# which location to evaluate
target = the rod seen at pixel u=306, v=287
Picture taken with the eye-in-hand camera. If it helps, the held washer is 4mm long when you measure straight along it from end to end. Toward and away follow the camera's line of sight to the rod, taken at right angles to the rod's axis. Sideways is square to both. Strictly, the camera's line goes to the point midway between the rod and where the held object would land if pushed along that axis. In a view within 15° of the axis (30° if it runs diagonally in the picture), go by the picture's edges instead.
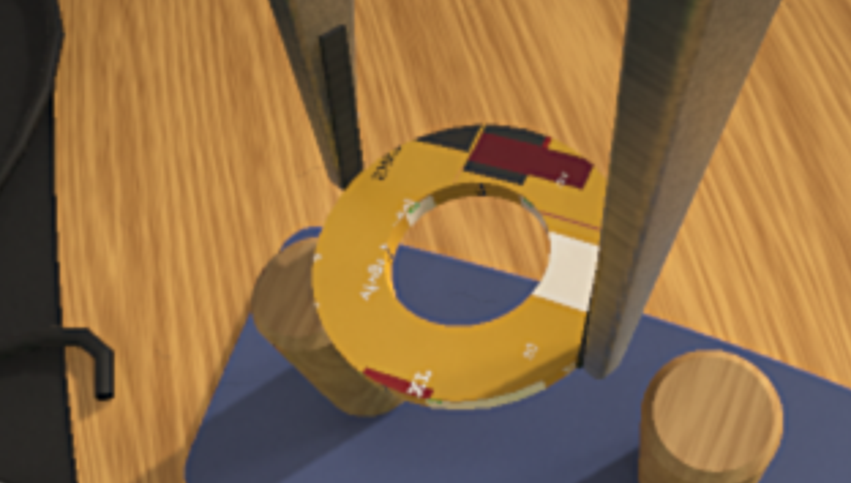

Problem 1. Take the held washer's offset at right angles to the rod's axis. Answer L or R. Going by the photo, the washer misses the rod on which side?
R
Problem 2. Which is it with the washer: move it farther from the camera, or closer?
Move it farther from the camera, 18 mm.
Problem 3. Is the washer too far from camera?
No
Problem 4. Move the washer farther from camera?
Yes
